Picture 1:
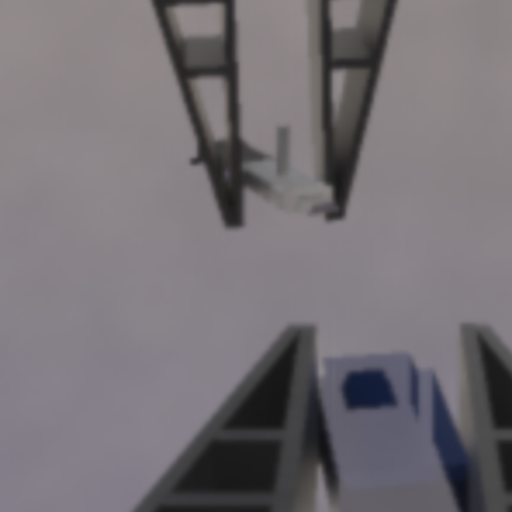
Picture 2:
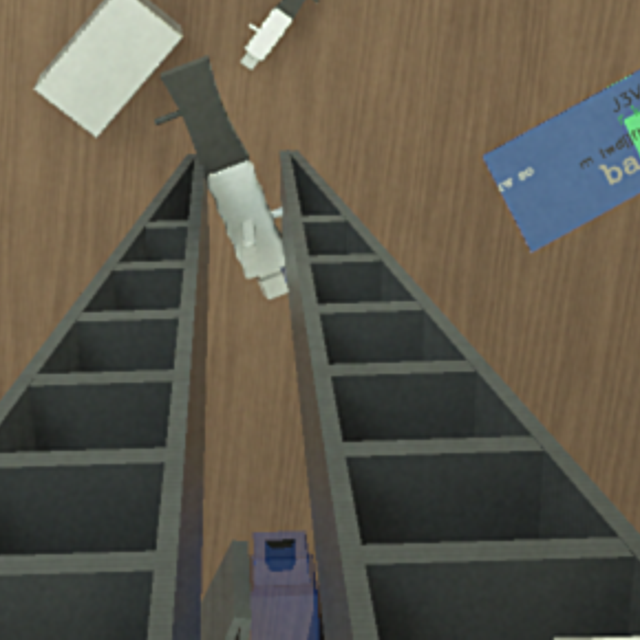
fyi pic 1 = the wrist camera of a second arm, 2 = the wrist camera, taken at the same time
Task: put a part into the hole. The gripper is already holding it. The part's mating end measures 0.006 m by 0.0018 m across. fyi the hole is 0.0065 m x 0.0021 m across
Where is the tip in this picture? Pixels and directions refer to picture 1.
(323,208)
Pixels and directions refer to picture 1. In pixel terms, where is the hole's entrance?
(365,377)
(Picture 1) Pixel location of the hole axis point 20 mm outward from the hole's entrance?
(345,310)
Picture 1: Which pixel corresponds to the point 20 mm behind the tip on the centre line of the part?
(275,180)
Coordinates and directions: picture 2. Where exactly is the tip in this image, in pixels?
(279,293)
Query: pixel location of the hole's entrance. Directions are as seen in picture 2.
(280,543)
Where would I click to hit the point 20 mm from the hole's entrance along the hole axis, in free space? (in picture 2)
(277,463)
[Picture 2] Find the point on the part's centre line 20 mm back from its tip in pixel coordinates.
(240,201)
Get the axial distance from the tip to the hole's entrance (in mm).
59.3 mm
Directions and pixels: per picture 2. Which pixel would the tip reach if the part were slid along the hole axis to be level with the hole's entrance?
(286,544)
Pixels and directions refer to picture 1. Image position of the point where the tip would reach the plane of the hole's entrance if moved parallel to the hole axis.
(375,375)
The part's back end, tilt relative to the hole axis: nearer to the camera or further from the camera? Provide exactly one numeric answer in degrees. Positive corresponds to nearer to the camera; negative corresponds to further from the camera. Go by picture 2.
-3
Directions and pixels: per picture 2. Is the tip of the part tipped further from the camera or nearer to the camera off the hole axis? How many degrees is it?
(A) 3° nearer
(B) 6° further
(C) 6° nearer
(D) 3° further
A
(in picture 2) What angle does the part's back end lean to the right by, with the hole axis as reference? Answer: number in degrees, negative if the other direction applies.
-19
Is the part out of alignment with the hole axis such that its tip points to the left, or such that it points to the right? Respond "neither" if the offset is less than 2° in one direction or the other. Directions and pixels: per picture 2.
right
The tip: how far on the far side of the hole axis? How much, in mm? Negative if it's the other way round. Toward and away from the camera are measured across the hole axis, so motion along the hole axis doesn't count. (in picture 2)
-0.1
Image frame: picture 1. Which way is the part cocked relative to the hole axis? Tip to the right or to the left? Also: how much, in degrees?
right, 19°
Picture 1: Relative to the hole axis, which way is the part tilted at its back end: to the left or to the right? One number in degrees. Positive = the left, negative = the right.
19
